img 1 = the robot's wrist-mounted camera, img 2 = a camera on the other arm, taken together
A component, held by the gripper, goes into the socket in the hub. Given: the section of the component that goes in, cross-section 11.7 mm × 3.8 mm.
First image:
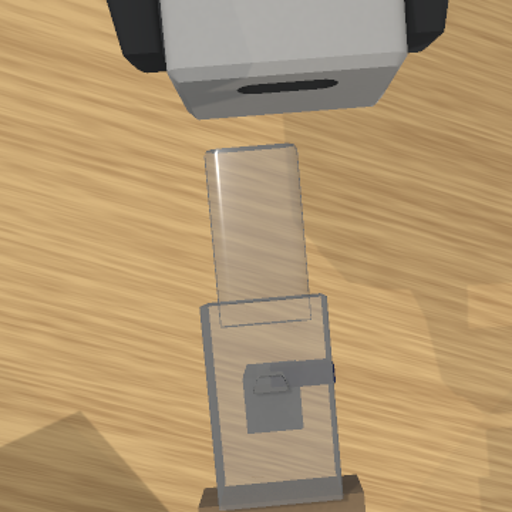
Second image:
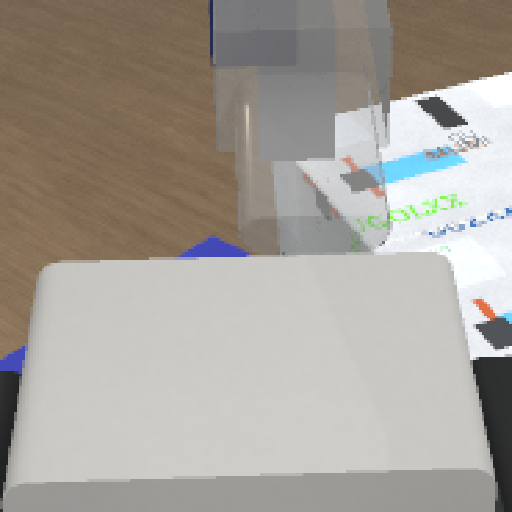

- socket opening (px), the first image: [287, 86]
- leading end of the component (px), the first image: [250, 148]
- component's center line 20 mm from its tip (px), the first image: [264, 308]
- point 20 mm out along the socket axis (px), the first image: [300, 245]
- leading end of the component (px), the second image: [315, 234]
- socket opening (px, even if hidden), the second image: [246, 326]
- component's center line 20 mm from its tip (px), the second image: [302, 84]
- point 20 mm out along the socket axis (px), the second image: [243, 156]
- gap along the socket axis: 7.5 mm
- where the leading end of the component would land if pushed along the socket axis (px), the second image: [321, 303]
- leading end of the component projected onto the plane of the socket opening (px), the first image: [244, 86]
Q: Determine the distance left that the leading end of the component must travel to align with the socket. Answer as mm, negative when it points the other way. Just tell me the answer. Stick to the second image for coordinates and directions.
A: +5.4
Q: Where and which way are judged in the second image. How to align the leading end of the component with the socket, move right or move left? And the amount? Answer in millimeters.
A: 5.4 mm left
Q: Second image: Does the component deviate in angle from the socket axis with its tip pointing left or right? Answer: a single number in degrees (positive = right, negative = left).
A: 0
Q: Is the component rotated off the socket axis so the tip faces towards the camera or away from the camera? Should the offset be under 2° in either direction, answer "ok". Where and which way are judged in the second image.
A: ok
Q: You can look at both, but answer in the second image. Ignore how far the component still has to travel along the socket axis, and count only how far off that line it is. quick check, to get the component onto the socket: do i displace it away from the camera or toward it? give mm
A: away from the camera, 1.7 mm
